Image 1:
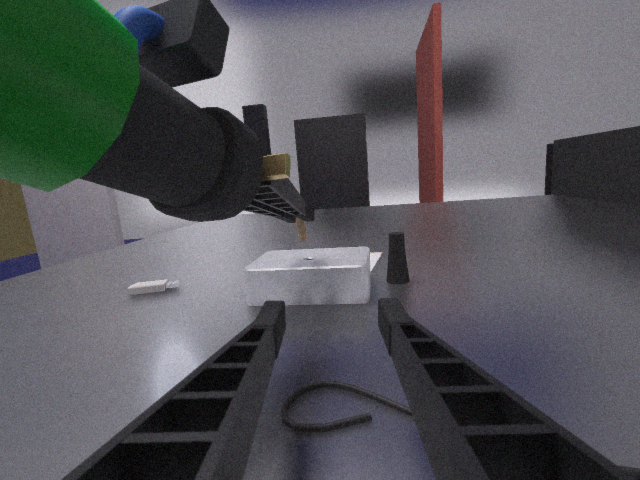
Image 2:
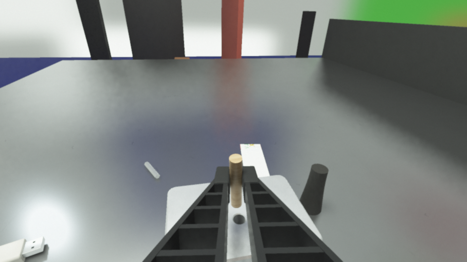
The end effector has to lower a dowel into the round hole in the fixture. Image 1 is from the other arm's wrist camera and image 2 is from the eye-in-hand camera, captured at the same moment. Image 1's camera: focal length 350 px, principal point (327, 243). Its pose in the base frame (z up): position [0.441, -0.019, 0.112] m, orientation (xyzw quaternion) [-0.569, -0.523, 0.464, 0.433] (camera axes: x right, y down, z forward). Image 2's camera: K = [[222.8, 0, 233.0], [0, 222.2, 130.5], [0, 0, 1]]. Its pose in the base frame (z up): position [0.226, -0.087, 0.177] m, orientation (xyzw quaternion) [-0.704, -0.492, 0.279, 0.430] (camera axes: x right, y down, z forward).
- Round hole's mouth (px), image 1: (308, 258)
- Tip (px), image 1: (303, 240)
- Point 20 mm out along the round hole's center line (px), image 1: (307, 238)
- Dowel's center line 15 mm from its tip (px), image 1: (300, 224)
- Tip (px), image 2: (236, 203)
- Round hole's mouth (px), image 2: (239, 218)
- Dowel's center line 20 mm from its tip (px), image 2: (236, 185)
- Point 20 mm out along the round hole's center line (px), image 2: (240, 199)
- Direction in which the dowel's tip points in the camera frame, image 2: [0.02, 0.82, 0.58]
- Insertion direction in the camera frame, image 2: [-0.03, 0.88, 0.47]
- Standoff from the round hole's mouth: 18.5 mm
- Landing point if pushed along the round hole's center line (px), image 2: (235, 220)
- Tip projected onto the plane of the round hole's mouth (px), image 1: (305, 259)
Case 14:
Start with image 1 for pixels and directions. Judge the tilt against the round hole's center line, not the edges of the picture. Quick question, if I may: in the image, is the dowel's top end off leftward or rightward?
It is off 5° leftward.
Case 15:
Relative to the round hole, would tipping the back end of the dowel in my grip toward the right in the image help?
Yes
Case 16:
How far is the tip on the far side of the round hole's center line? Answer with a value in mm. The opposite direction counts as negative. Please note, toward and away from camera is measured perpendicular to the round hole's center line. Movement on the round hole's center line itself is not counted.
-0.6
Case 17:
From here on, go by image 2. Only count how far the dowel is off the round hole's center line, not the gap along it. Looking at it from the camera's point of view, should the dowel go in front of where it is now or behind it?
behind
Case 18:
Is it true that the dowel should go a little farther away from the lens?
Yes
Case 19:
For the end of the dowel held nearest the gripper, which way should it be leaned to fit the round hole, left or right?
right
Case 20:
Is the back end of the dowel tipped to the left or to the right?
left
